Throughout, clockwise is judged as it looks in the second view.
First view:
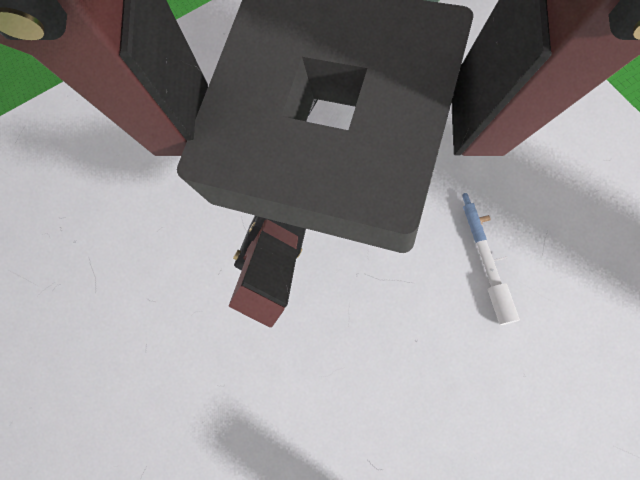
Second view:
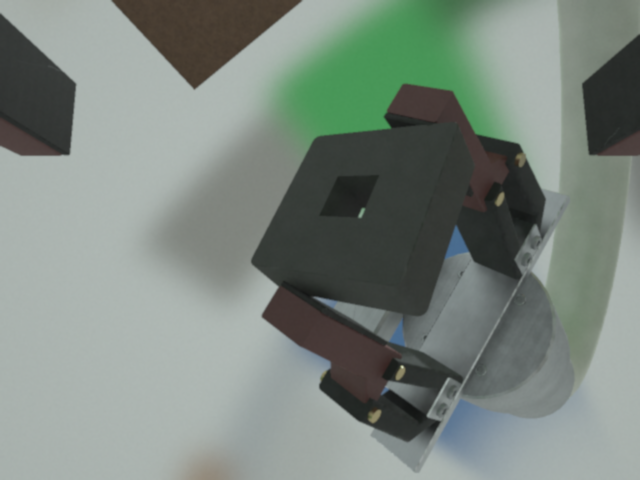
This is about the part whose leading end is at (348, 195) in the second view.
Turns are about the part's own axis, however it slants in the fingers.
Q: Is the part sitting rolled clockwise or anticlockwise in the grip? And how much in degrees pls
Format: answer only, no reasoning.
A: 17 degrees anticlockwise
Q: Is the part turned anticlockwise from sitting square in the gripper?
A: yes
